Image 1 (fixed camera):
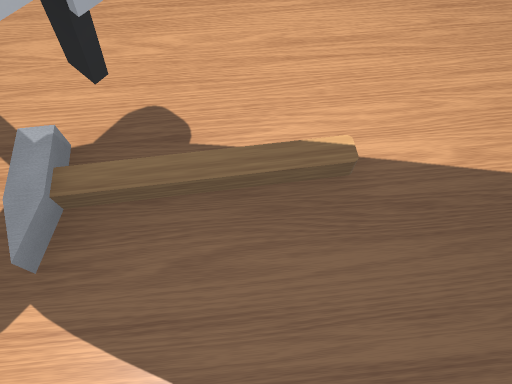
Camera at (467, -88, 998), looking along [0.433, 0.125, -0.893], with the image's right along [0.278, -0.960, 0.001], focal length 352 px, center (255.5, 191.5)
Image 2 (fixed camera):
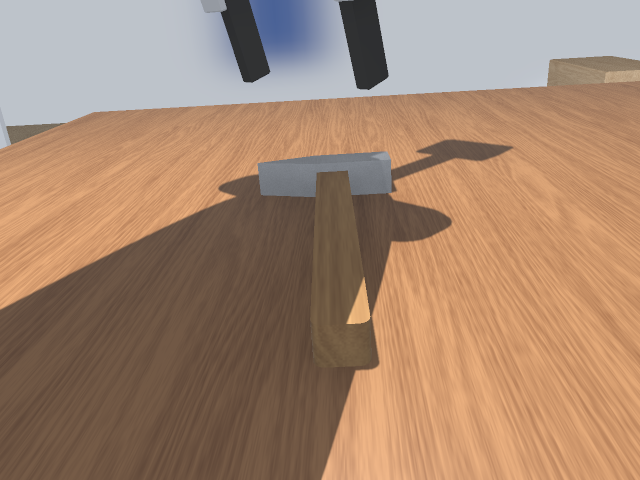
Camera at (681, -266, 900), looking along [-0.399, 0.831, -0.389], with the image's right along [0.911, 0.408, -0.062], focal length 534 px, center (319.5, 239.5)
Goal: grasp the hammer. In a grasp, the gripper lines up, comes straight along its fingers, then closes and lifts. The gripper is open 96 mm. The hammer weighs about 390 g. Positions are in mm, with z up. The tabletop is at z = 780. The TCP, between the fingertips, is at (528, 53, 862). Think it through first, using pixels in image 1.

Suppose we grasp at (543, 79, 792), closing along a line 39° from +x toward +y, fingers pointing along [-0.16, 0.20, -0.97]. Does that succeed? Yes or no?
Open fingertips: (39, 119) and (60, 233)
Their height above the table: 12 mm
Way in: clear.
The fingers overlap it by 15 mm from their tips.
Width at the pads: 65 mm
Once gripped, the pads press on it about 20° from head-on.
Weight: about 390 g
Center of mass: (59, 182)
The pads can hold that.
Answer: Yes
